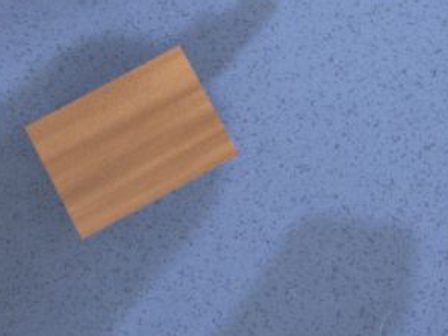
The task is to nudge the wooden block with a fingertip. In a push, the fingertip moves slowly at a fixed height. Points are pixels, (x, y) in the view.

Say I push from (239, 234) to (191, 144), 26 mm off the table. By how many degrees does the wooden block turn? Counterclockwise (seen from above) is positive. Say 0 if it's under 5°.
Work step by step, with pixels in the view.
In the view, it goes mostly up.
The center of mass is at (133, 139).
The push's line passes right of the center of mass.
Pushing up, right of the center of mass, turns it counterclockwise.
Answer: 24
